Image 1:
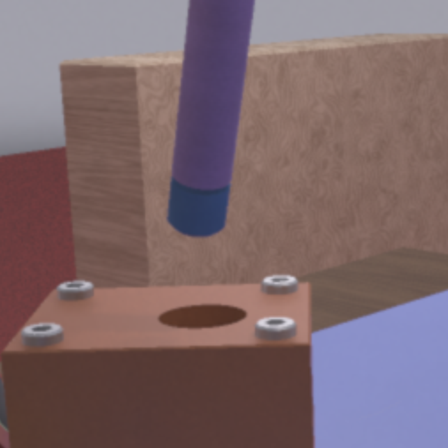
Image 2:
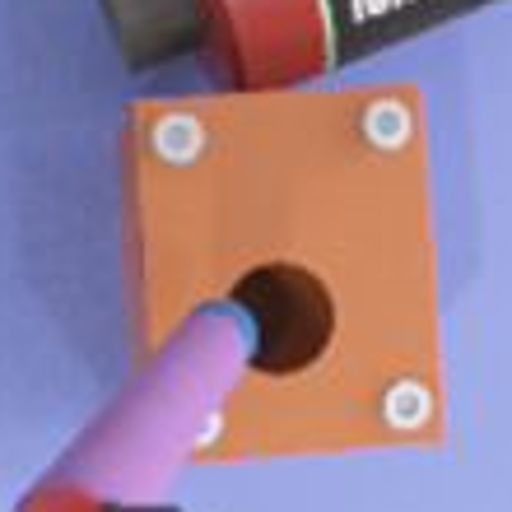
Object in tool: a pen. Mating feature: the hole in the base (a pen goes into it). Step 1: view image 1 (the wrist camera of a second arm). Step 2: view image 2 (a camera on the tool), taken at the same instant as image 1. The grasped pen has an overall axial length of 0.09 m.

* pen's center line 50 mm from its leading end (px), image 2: (121,461)
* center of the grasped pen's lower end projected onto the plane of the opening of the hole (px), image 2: (204,329)

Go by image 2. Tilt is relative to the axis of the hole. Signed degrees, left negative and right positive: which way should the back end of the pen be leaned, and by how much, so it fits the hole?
+16°

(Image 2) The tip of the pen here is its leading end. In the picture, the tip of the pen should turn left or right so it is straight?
left
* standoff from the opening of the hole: 1.75 cm
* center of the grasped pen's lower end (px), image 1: (195,226)
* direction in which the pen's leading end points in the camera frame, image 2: [0.28, -0.09, 0.96]
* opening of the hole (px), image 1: (202,316)
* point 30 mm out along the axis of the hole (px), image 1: (193,139)
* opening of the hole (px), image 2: (278,318)

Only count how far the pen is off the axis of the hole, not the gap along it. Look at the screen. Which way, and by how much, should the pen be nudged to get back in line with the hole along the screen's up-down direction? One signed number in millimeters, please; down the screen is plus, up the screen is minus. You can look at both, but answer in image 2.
-1.3 mm

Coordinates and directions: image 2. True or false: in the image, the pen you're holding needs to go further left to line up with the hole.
False

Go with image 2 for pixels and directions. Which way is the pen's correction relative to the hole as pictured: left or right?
Right
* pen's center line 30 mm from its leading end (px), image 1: (216,45)
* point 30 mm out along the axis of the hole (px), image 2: (317,325)

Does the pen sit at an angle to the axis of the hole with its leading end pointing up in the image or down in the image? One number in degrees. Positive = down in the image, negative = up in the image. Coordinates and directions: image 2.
-11

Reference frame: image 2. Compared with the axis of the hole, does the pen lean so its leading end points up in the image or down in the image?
up
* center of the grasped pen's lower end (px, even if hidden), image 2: (219,334)
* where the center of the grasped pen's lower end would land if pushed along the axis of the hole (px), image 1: (201,332)

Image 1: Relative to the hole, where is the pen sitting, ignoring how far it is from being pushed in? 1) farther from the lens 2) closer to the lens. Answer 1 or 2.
2
